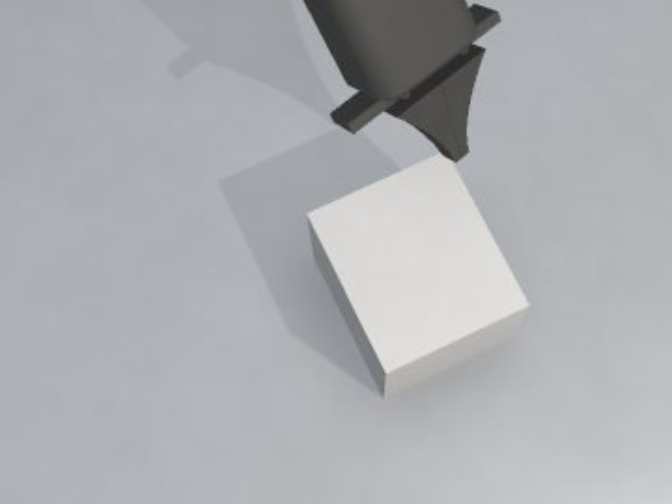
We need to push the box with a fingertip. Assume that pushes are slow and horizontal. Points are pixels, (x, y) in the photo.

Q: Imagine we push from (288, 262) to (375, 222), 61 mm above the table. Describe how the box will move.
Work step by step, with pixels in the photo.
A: In the photo, it goes mostly right.
The center of mass is at (413, 280). Projected to the push's height, it's at (415, 266).
The push's line passes above the center of mass.
Pushing right, above the center of mass, turns it clockwise.
Answer: It slides, and turns clockwise by about 25° (seen from above).
